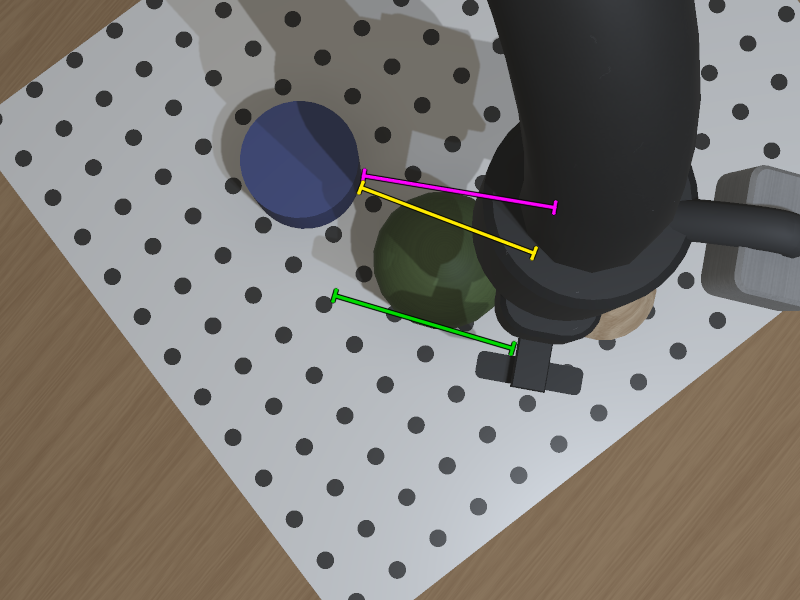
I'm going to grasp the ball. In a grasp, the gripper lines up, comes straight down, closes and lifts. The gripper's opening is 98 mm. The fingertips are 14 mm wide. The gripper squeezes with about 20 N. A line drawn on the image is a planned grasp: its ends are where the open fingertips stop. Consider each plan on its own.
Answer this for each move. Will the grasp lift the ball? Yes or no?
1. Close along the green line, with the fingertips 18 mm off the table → No
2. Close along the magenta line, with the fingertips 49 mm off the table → No
